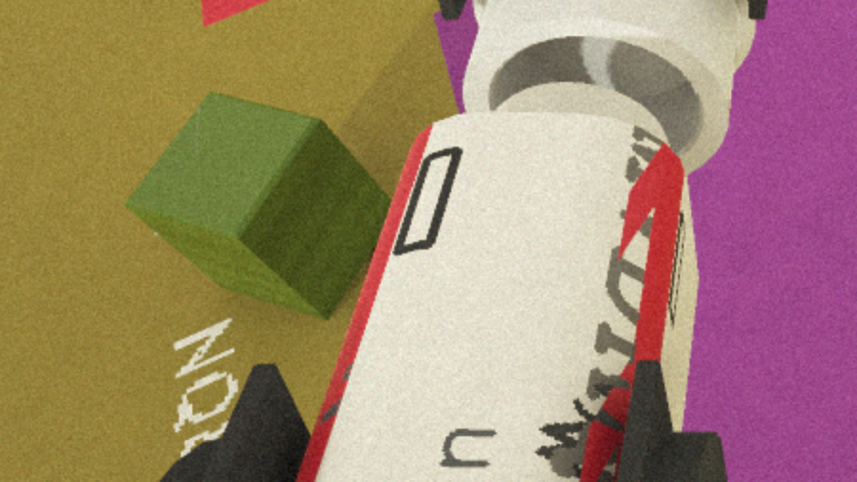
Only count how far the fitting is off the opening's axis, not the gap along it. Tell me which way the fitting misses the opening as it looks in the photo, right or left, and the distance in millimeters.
Left, 1 millimeter

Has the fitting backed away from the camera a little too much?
Yes

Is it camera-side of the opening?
No.
